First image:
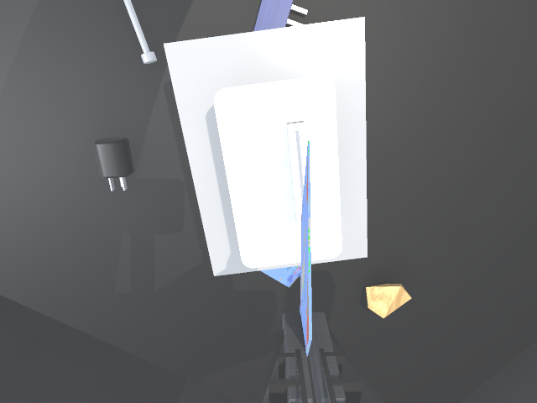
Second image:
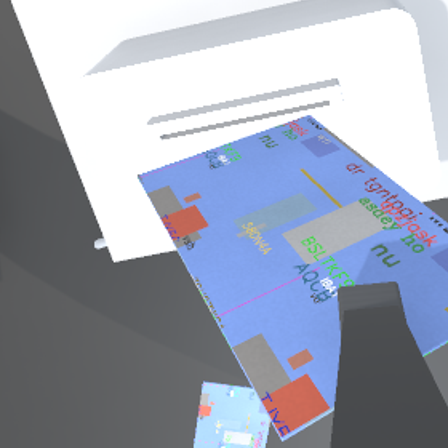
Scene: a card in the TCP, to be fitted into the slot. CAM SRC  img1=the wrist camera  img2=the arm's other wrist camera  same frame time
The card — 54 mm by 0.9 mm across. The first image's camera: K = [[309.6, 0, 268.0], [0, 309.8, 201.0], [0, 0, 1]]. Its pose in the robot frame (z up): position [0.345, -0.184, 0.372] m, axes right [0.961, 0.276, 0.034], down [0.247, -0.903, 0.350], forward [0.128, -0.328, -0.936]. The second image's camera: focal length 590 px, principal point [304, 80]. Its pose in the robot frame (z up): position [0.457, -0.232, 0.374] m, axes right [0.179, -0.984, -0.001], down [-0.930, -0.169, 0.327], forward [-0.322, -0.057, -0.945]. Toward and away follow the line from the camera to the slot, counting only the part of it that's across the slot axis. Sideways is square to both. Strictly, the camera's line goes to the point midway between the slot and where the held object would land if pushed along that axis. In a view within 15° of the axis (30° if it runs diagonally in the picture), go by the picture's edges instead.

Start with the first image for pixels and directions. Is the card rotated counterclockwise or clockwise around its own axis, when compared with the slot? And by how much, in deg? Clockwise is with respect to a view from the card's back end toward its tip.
6° clockwise
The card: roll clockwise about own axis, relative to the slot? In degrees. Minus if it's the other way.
6
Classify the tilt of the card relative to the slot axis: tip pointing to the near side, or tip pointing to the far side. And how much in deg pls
24° to the near side
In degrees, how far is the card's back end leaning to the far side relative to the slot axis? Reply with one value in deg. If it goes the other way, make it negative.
24
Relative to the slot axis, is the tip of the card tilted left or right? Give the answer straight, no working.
right
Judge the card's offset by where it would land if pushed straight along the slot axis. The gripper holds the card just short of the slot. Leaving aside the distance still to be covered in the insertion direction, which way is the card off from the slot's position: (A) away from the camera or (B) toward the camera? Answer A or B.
B
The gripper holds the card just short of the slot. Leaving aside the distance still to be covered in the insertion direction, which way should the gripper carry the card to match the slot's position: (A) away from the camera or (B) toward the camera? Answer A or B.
A
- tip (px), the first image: [305, 182]
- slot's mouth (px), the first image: [301, 179]
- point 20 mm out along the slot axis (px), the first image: [306, 190]
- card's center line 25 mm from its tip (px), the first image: [304, 221]
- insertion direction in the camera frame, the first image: [-0.03, -0.35, 0.94]
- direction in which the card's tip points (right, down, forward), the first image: [0.08, -0.76, 0.65]
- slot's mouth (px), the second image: [243, 120]
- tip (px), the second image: [228, 143]
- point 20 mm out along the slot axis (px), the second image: [237, 148]
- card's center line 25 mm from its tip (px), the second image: [266, 185]
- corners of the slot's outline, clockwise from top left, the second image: [160, 135], [327, 100], [328, 105], [162, 140]
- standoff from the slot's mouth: 15.7 mm
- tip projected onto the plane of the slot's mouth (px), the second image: [234, 122]
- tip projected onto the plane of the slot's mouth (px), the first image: [300, 174]
